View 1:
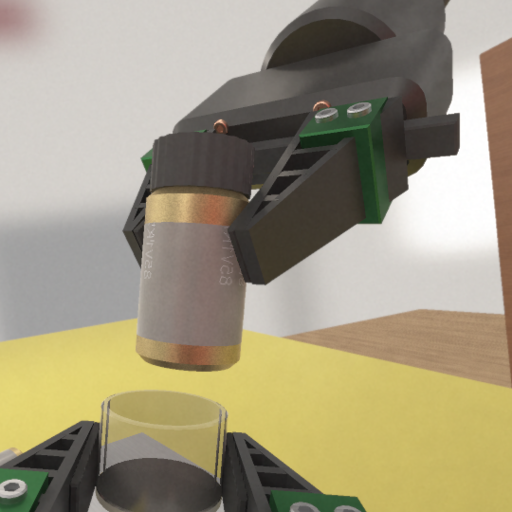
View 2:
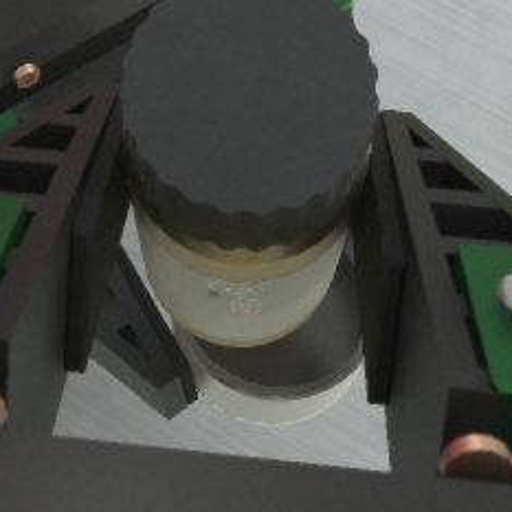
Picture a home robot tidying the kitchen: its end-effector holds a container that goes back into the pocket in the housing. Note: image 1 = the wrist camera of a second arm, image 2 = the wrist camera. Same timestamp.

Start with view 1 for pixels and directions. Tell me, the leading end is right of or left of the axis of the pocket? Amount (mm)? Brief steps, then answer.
Leading end at (186, 361), pocket at (164, 406)
Gap along the axis ≈ 13.3 mm
Pushed straight in, it lands at (183, 411)
Its miss has a component of 18.6 px right
Scale that way ≈ 3.77 px/mm
Offset = 18.6 / 3.77 = 4.9 mm
Final answer: Right, 4.9 mm
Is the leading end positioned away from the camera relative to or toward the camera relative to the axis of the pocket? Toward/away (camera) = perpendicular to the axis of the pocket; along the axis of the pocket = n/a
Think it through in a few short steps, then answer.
View 1: leading end at (186, 361), pocket at (164, 406)
View 2: leading end at (239, 243), pocket at (277, 271)
Let g be the gap along the axis, d the offset away from view 1's camera, and s the offset to the right in view 1
s ≈ 4.9 mm
In view 1 it looks 11.7 mm out along the axis: 0.96 g + 0.28 d - 0.01 s = 11.7
In view 2 it looks 2.2 mm out along the axis: 0.25 g - 0.68 d - 0.69 s = 2.2
Solving: g = 13.2 mm, d = -3.3 mm
Final answer: Toward
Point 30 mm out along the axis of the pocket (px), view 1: (172, 295)
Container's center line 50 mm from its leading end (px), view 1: (202, 166)
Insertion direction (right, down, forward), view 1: [-0.07, 1.00, 0.04]
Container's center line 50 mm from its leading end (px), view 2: (248, 101)
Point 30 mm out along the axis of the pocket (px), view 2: (290, 208)
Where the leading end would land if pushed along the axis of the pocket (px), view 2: (237, 268)
